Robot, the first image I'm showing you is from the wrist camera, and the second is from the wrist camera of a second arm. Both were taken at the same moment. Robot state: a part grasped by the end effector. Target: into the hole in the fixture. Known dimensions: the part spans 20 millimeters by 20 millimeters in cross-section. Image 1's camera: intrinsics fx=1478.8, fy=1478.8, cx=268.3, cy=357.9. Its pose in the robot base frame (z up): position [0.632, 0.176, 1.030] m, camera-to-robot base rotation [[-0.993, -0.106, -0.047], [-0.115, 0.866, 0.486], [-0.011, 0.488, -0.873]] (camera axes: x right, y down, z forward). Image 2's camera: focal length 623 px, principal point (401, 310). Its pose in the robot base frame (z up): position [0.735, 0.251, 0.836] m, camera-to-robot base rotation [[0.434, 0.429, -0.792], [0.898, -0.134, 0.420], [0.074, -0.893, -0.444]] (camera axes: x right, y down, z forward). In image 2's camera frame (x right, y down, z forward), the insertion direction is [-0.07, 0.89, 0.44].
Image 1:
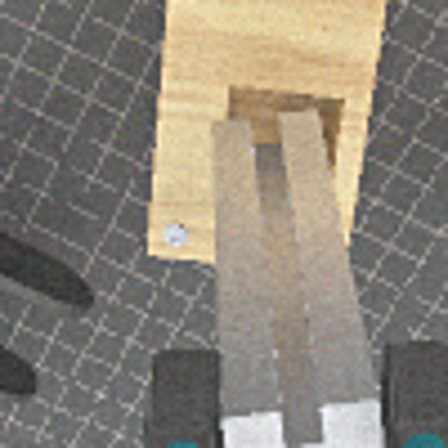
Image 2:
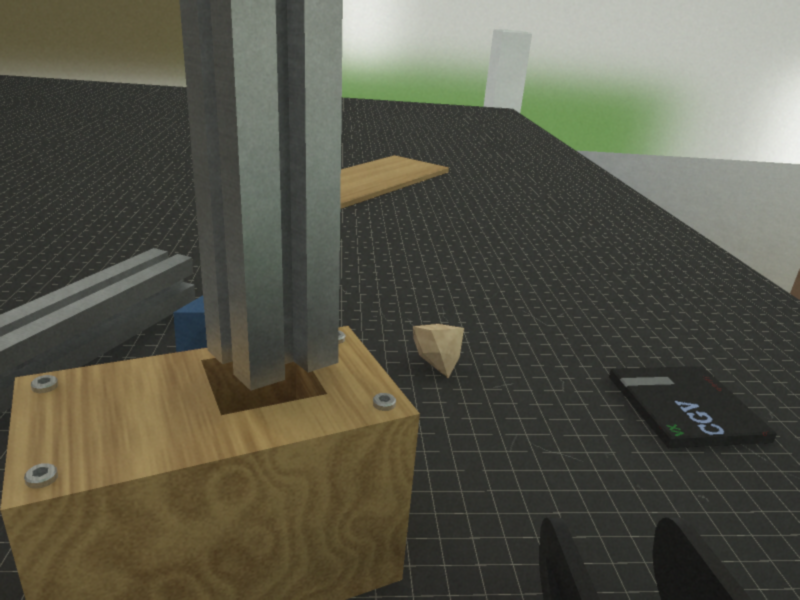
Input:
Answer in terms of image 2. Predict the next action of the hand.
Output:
Swing the part's rear end 3° to the near side, pivoting on its tip. Twist it 13° clockwise, as seen from its rear end. Shift the part 2.2 mm left and 1.2 mm to the far side. Then push it straight in.
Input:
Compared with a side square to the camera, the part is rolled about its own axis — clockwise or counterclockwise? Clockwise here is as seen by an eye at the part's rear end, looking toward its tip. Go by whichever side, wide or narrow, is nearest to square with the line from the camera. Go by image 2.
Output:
counterclockwise
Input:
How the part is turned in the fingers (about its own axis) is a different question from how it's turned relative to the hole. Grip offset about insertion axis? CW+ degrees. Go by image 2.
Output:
-4°
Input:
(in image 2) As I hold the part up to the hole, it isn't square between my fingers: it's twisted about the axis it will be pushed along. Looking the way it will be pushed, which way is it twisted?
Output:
Counterclockwise
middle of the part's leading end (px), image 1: (270, 165)
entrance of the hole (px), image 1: (280, 146)
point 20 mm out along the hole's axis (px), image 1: (279, 186)
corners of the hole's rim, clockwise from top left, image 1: (229, 85), (344, 98), (329, 204), (218, 192)
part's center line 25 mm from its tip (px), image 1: (277, 219)
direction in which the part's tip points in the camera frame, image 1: [-0.05, -0.50, 0.87]
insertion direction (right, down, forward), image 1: [0.01, -0.49, 0.87]
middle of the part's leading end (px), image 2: (272, 356)
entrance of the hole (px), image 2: (262, 376)
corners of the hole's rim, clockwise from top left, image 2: (200, 360), (296, 344), (327, 394), (221, 415)
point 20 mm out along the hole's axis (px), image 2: (259, 292)
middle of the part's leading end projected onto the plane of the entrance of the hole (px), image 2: (272, 379)
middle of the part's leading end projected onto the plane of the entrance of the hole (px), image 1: (270, 154)
